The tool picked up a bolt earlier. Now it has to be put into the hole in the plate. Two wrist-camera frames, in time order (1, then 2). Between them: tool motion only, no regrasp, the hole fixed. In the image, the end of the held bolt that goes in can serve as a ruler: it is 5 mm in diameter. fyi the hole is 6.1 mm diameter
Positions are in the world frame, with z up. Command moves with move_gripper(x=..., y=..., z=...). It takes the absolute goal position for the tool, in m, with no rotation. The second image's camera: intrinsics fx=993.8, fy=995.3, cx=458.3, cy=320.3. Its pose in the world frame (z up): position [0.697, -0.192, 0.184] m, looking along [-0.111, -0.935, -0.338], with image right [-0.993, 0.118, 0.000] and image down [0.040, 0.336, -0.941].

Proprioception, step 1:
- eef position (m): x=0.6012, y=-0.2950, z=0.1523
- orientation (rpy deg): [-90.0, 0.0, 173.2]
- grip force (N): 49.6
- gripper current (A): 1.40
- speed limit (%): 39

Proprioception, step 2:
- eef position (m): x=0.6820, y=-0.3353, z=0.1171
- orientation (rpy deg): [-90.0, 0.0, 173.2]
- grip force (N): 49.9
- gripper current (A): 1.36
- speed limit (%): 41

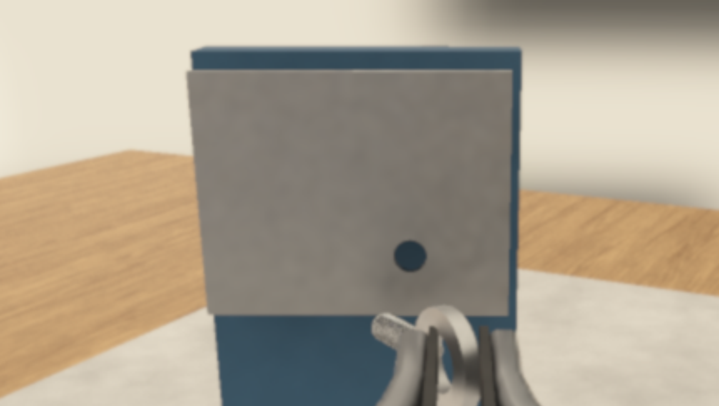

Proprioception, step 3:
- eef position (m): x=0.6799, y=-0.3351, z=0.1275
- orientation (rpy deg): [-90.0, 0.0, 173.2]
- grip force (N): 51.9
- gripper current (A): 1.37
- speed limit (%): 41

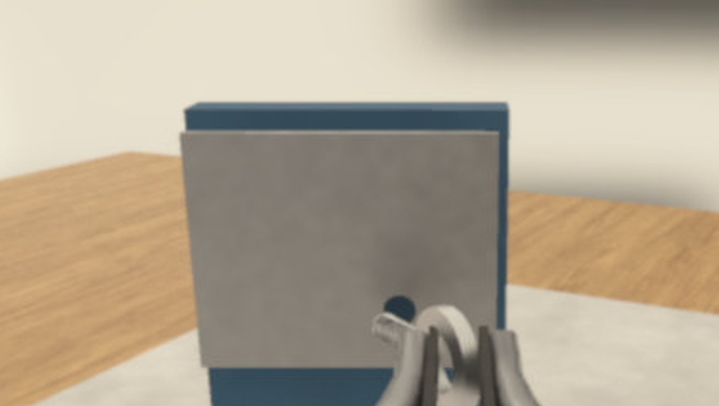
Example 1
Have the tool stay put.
move_gripper(x=0.6799, y=-0.3351, z=0.1275)
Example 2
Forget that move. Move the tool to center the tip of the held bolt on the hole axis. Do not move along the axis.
move_gripper(x=0.6778, y=-0.3348, z=0.1274)
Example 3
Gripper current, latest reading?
1.37 A
